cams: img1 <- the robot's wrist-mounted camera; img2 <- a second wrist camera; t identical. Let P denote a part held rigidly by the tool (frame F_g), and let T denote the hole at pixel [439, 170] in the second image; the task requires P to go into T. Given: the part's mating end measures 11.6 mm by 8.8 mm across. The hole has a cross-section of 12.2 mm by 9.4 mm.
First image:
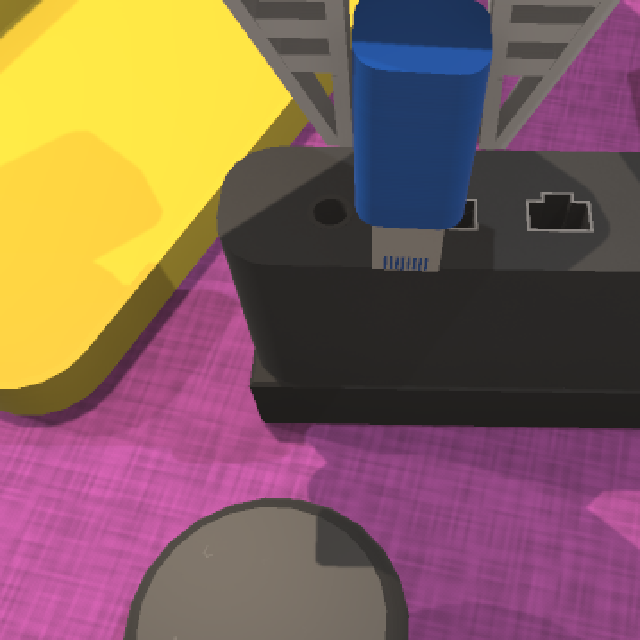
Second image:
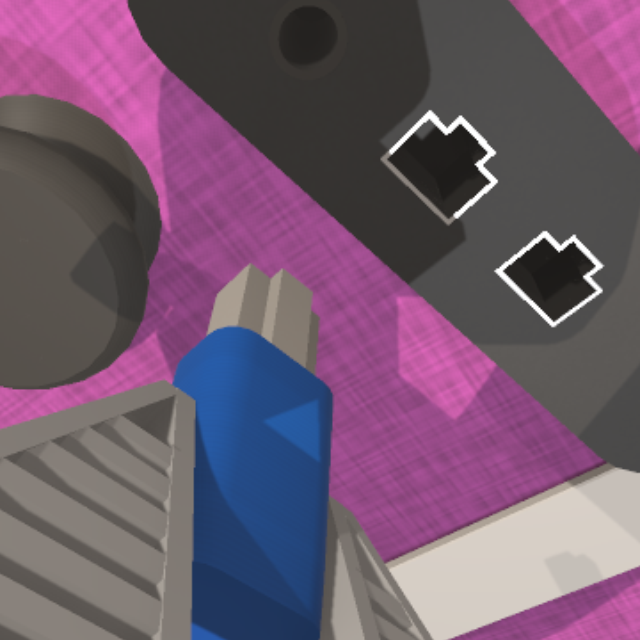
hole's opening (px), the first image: (444, 213)
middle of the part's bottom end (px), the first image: (405, 254)
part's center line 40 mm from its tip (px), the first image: (420, 61)
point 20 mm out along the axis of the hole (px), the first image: (450, 132)
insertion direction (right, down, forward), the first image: [-0.01, 0.41, 0.91]
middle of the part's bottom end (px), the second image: (268, 304)
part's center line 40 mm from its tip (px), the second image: (223, 577)
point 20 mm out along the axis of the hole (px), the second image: (461, 236)
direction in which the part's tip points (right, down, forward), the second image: [0.10, -0.68, 0.72]
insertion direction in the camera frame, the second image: [0.07, -0.60, 0.80]
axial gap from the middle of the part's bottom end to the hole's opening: 15 mm
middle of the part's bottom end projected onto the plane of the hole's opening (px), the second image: (275, 253)
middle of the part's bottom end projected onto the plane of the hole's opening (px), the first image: (405, 306)
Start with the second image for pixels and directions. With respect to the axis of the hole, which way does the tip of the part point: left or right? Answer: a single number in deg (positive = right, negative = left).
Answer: 3
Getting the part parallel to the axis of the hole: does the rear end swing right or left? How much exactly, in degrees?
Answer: right, 3 degrees
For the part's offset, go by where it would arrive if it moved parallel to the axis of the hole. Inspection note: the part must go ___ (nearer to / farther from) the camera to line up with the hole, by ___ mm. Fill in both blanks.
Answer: Nearer to, 10 mm
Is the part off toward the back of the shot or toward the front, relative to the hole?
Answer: Toward the back
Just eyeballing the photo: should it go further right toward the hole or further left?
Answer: It should go further right.
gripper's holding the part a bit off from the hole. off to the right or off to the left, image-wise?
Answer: to the left
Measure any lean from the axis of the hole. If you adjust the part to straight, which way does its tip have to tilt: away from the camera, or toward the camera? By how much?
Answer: Away from the camera, 6 degrees
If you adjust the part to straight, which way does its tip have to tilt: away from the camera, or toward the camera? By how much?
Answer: Away from the camera, 6 degrees
